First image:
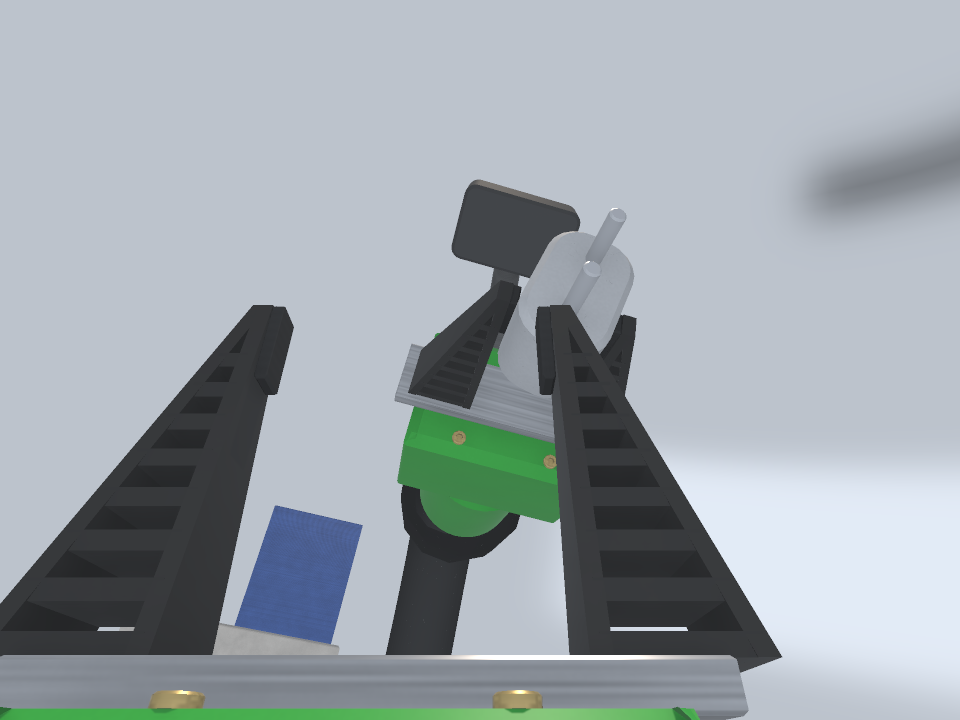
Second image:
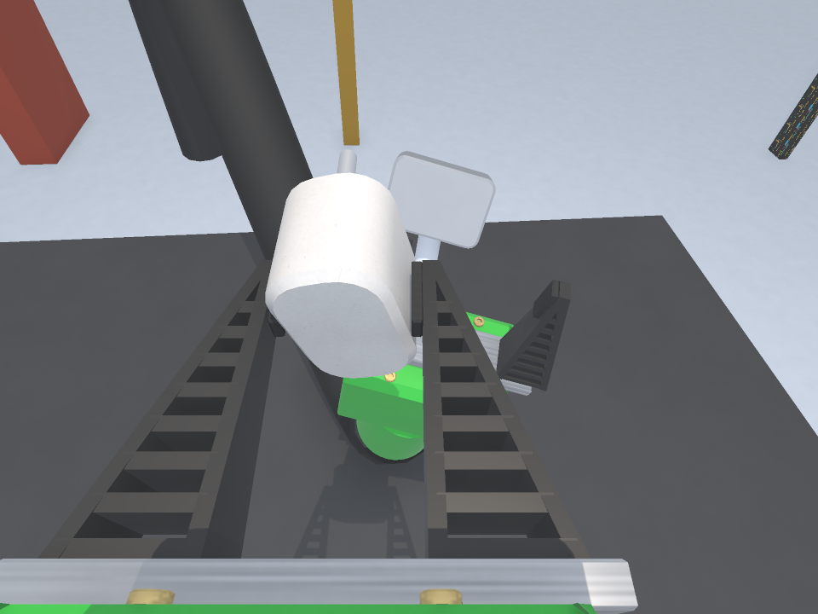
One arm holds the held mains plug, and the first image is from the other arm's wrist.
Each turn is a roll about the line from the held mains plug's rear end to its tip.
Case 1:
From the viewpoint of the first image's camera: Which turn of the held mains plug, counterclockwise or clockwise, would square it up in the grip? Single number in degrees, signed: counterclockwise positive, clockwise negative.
13.3
